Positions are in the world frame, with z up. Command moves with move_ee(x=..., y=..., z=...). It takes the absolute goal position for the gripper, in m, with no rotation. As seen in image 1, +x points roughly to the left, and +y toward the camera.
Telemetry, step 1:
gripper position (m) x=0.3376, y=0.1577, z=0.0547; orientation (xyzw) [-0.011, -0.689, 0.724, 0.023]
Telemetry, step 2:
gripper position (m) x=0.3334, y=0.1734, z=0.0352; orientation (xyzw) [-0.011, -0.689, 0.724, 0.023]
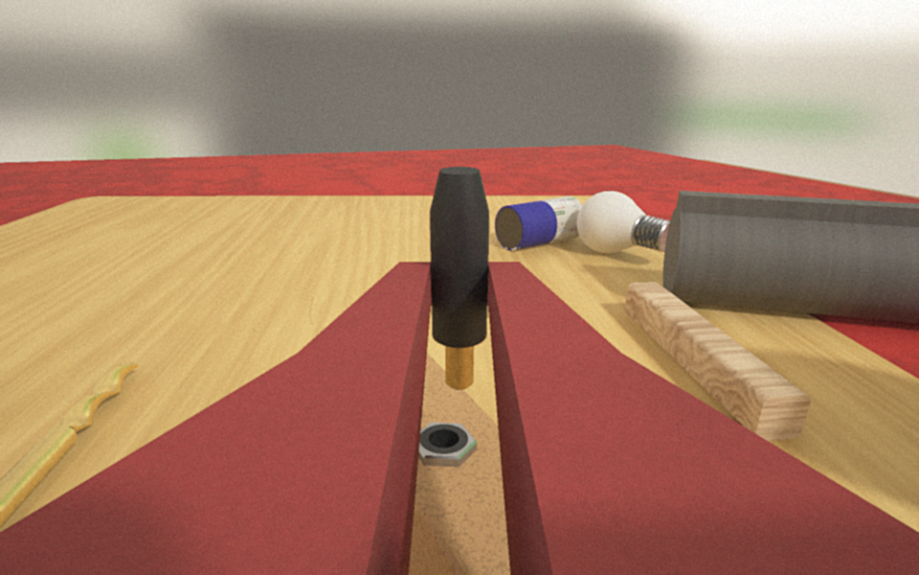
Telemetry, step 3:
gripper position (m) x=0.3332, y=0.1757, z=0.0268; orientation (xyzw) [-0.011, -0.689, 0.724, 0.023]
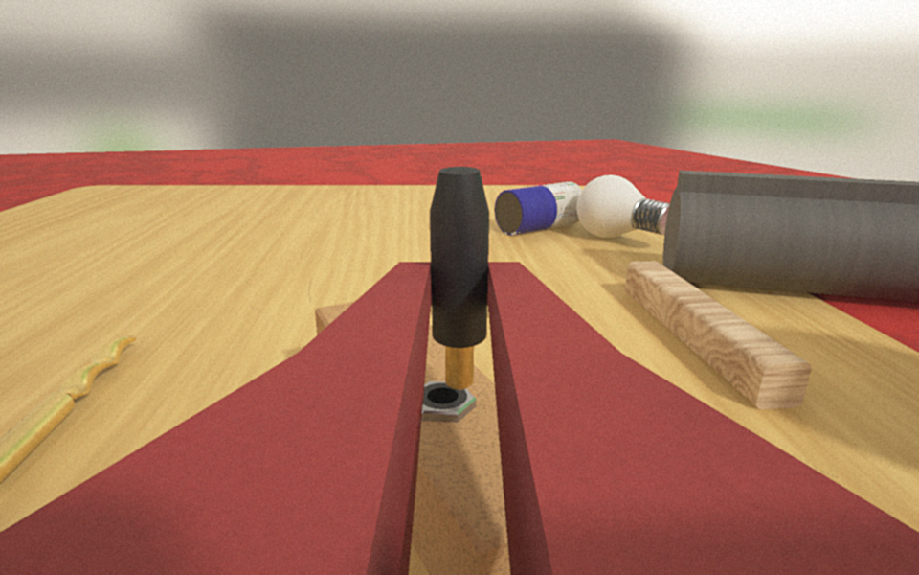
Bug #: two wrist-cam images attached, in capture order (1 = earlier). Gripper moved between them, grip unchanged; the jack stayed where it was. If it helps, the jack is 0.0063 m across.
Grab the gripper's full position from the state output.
x=0.3332, y=0.1757, z=0.0268
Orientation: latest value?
[-0.011, -0.689, 0.724, 0.023]
